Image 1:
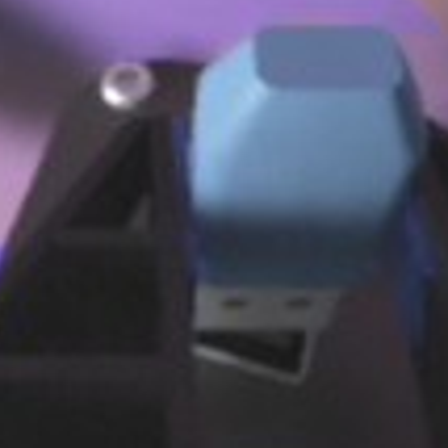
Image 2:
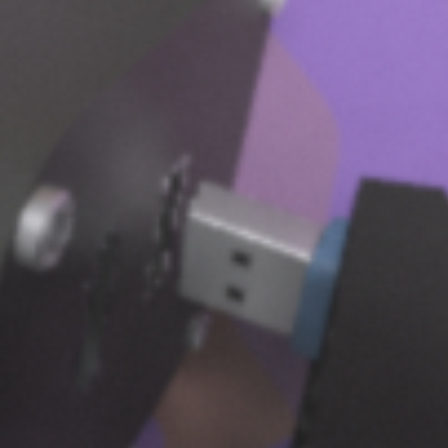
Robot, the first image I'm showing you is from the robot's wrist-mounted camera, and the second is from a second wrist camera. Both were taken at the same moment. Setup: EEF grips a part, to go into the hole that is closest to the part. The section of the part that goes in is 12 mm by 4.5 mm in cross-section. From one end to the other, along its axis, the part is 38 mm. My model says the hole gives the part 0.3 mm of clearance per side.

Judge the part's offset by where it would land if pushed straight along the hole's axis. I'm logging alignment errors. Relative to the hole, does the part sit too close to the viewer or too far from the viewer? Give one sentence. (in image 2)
It sits too far from the viewer.
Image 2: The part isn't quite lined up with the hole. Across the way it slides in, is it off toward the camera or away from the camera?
away
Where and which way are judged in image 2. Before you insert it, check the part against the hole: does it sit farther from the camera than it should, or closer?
Farther
